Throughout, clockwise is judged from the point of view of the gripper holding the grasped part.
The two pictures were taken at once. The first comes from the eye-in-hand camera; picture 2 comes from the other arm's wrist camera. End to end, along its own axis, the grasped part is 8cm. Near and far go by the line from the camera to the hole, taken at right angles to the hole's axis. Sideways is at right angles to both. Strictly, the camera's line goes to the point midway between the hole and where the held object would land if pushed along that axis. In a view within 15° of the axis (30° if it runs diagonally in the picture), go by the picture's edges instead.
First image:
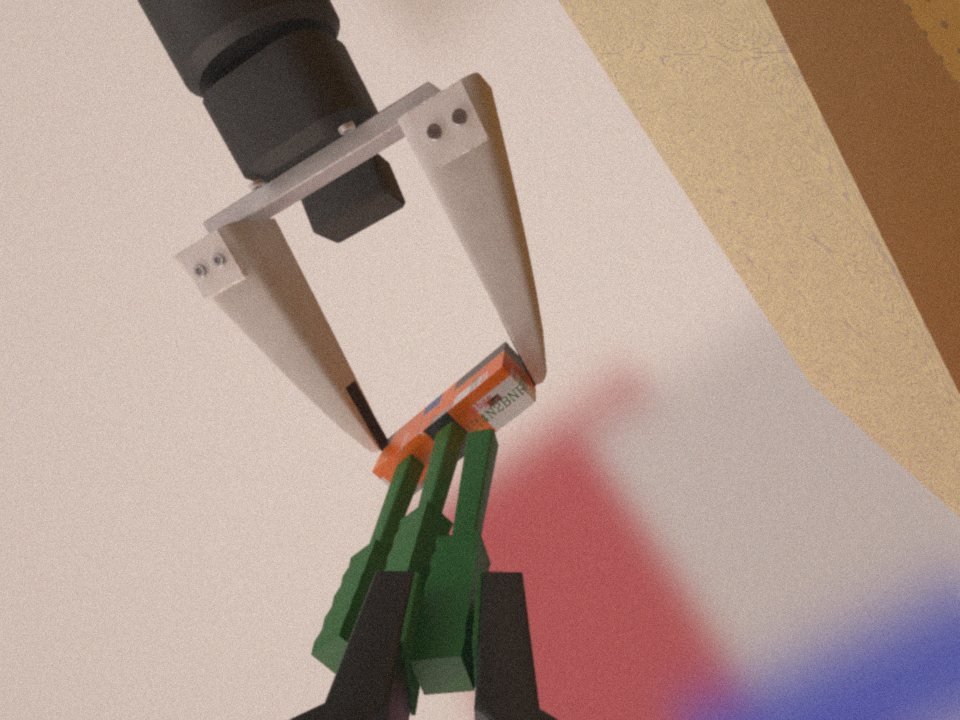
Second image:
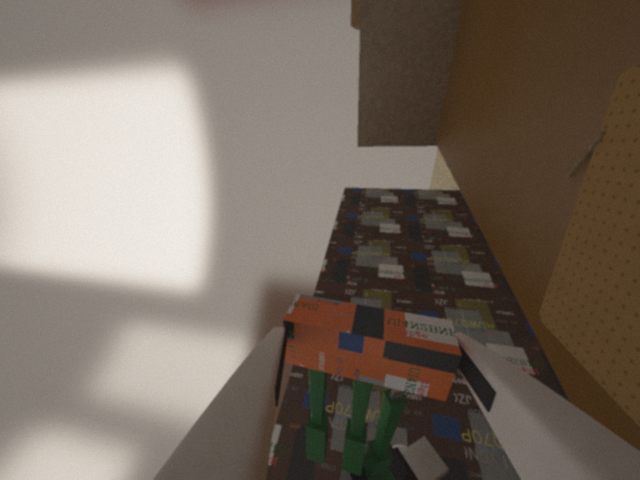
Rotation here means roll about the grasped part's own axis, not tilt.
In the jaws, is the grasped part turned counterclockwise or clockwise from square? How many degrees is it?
counterclockwise, 12 degrees

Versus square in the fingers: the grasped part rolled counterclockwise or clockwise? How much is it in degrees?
counterclockwise, 12 degrees
